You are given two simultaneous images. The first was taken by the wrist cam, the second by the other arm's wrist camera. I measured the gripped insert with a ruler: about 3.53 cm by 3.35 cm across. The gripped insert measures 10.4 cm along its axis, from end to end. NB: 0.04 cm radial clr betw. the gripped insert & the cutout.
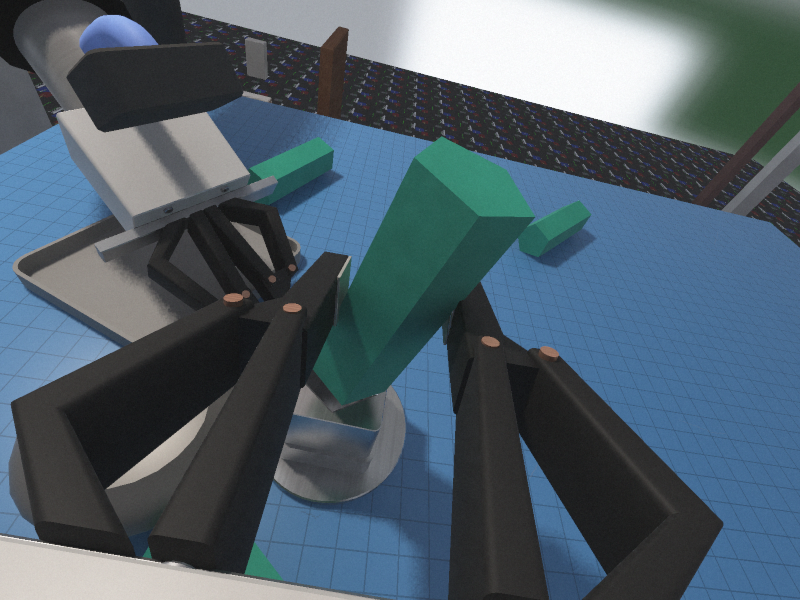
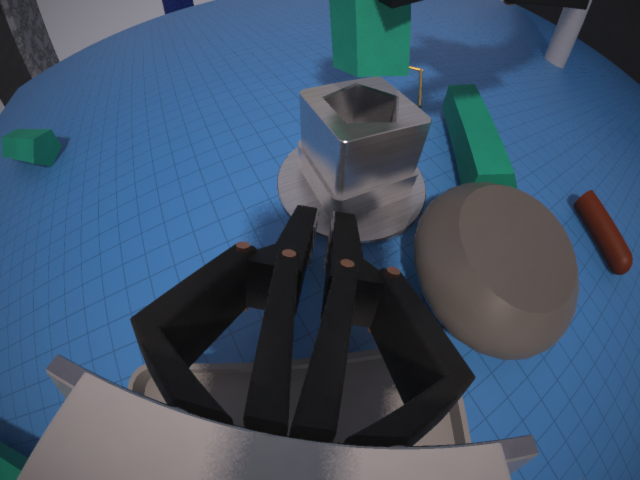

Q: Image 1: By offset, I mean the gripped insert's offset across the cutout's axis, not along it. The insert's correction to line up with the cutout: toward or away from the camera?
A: Away

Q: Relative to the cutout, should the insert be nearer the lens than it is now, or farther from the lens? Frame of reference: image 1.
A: Farther

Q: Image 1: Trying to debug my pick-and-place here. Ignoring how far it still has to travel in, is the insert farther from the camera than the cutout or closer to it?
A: Closer

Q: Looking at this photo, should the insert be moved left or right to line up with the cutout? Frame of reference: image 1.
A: It should be moved left.

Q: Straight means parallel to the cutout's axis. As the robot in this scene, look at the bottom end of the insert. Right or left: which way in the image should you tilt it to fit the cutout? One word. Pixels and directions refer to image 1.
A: right

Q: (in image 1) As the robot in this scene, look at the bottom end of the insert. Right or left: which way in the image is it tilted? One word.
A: left
